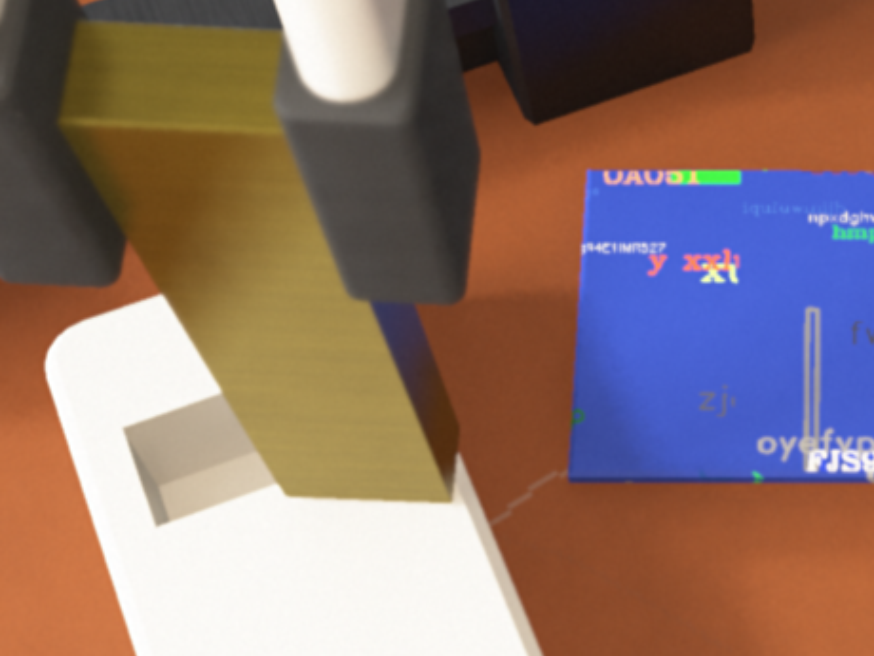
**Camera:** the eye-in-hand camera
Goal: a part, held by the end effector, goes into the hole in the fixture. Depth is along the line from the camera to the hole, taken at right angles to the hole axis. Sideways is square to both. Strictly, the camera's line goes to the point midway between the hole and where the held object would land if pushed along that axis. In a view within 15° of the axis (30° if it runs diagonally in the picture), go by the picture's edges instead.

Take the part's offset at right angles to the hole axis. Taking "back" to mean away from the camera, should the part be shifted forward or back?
back
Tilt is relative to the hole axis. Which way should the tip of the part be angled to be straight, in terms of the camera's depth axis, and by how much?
Toward the camera, 6°
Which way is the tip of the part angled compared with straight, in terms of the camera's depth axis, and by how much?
Away from the camera, 6°
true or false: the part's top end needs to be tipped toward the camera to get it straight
false
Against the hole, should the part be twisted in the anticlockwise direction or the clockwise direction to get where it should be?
anticlockwise
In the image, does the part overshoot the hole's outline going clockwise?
Yes.
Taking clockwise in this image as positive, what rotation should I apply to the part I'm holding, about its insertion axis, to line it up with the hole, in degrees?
-25°
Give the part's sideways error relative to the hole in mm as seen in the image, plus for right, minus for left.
+12.1 mm
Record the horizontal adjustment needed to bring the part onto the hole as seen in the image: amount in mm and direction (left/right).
12.1 mm left
